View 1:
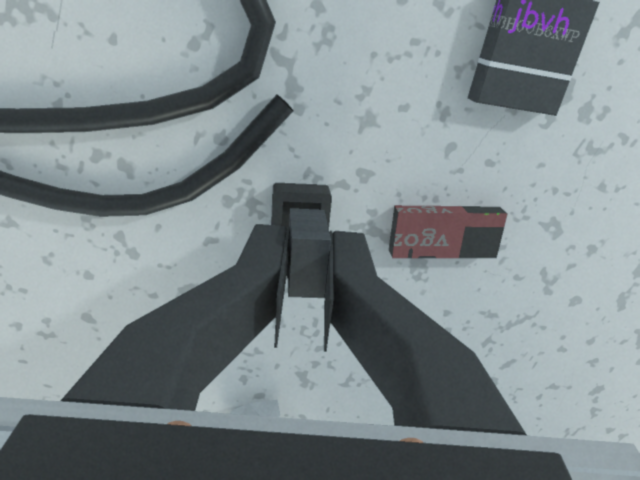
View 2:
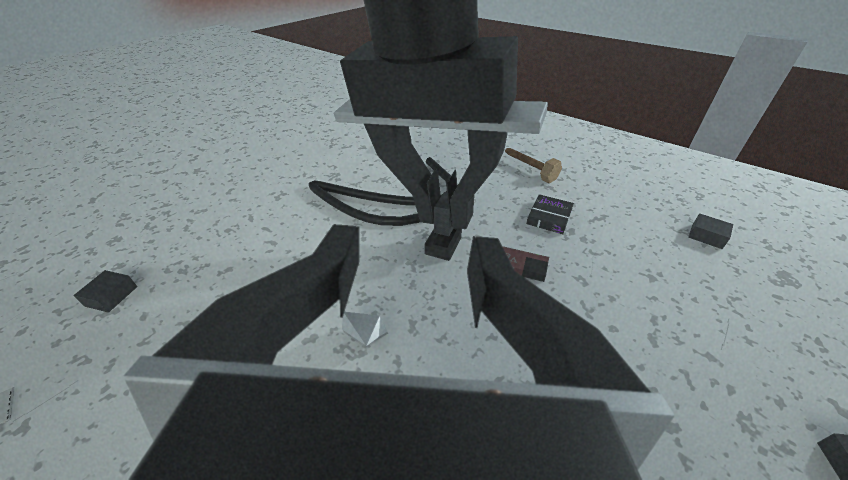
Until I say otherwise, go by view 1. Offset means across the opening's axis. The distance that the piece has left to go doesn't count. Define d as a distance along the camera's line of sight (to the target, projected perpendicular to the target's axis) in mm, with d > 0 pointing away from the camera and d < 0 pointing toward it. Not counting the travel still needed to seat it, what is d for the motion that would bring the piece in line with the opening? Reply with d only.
2
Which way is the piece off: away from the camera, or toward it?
toward
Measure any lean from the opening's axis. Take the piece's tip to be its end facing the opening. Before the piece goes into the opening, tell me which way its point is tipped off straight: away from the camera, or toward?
Away
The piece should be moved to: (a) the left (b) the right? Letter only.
a
